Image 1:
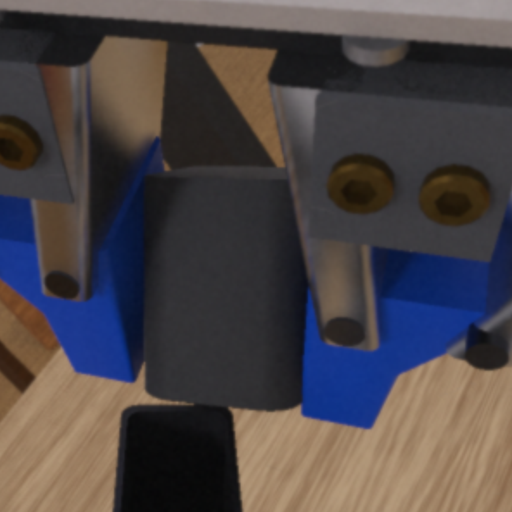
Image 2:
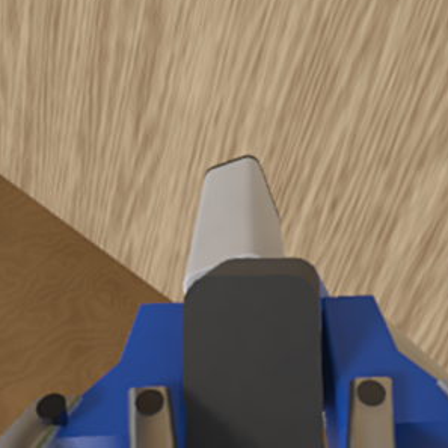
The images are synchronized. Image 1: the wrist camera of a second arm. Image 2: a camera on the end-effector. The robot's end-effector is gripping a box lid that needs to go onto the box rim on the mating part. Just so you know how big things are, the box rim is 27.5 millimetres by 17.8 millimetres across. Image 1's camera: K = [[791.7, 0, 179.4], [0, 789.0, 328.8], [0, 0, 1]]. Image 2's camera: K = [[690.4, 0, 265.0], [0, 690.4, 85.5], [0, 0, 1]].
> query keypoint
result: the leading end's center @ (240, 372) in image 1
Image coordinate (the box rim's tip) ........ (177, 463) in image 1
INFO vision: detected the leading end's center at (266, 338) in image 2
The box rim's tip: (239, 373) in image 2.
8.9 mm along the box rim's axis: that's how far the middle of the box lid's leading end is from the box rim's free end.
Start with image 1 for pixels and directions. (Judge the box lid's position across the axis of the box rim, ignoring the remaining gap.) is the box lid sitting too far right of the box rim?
yes

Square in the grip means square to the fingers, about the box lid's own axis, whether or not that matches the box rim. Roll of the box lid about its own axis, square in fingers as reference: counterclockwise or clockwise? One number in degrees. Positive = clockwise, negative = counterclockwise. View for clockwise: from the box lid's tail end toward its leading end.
+0.9

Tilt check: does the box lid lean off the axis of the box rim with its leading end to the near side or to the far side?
Near side

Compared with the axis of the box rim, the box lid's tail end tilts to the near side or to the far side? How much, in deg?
18.9° to the far side

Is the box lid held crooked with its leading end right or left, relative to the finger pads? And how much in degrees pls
5.4° right

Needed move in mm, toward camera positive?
11.0 mm

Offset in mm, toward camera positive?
-11.0 mm

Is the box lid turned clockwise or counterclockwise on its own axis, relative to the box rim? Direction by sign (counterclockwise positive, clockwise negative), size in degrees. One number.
-17.8

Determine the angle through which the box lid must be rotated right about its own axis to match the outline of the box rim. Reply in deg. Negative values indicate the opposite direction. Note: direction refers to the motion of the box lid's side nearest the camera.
+17.8
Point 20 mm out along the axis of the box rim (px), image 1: (177, 351)
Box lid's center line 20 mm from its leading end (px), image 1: (244, 241)
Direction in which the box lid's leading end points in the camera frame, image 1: [-0.01, 0.97, 0.25]
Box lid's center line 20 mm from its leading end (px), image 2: (257, 362)
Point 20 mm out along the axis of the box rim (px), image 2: (238, 433)
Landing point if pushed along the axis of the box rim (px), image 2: (264, 317)
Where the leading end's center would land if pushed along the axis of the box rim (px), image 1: (237, 417)
